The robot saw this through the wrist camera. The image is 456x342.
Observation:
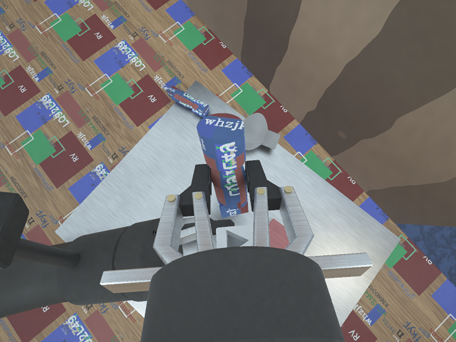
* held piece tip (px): (233, 208)
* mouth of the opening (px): (234, 241)
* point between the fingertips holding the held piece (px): (227, 168)
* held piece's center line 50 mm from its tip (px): (226, 167)
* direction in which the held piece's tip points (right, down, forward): [0.11, 0.64, 0.76]
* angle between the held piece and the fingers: 88°
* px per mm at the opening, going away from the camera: 1.2
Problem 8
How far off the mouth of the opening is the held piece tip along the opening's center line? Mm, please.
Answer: Hard to tell when looking along the axis: about 17 to 38 mm. A look from the side would help.
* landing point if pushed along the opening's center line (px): (235, 218)
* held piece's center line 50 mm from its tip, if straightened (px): (228, 177)
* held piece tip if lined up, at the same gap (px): (232, 233)
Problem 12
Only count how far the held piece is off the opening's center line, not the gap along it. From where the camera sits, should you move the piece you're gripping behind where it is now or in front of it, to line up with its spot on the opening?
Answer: In front
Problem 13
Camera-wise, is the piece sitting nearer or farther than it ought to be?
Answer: farther
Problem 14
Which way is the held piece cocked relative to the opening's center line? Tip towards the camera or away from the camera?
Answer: towards
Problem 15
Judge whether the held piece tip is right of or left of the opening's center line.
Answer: right
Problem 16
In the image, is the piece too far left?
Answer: No
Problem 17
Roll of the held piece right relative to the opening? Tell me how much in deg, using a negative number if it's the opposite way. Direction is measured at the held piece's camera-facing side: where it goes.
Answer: -23
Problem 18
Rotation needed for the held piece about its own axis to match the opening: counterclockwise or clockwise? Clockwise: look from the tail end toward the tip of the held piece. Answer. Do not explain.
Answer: counterclockwise
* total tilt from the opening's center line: 9°
